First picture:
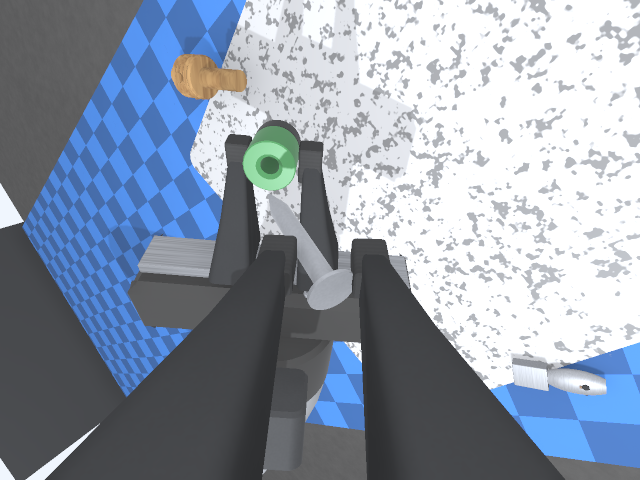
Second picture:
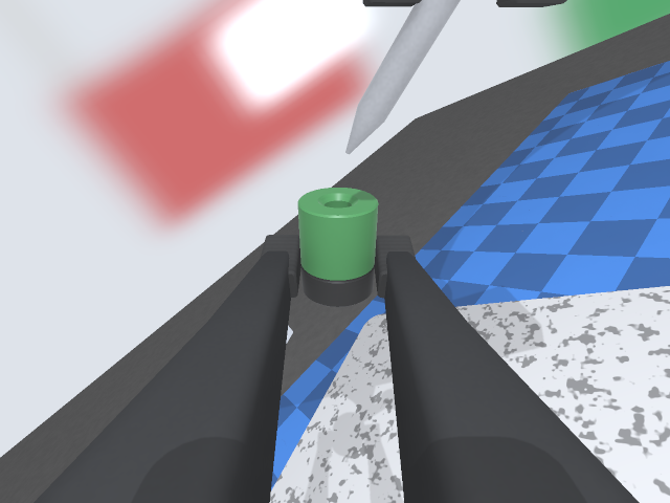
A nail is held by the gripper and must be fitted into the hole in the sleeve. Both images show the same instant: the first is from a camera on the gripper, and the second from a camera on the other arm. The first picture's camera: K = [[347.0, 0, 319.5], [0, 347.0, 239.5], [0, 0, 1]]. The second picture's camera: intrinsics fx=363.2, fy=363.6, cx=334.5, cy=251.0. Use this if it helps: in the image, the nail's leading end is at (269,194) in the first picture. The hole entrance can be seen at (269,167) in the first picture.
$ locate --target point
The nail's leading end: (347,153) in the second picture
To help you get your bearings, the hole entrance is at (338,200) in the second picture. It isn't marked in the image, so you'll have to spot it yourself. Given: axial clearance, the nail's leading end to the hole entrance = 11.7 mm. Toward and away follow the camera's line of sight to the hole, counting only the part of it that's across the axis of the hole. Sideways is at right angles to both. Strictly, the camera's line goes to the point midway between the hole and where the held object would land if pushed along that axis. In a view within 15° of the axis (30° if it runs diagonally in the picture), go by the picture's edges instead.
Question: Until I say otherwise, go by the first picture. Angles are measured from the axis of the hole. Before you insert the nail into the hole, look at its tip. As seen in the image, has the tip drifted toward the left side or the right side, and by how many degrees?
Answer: The left side, 30 degrees

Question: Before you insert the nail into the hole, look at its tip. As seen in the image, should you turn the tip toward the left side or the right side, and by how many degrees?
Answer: The right side, 30 degrees

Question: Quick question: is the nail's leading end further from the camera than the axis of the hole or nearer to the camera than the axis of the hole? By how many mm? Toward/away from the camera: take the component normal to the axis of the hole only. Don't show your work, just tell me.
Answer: 3.5 mm further

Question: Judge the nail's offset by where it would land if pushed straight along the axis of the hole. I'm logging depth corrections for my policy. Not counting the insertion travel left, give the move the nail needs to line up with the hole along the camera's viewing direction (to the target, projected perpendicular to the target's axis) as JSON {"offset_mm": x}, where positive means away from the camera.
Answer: {"offset_mm": -3.5}

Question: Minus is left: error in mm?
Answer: 3.1 mm

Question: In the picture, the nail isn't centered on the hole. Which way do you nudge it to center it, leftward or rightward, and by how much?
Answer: Leftward, 3.1 mm
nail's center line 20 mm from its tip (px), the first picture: (294,233)
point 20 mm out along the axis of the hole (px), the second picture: (338,105)
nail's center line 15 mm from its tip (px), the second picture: (389,82)
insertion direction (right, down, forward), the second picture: [0.00, 0.87, 0.49]
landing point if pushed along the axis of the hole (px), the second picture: (346,207)
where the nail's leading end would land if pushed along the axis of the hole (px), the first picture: (274,178)
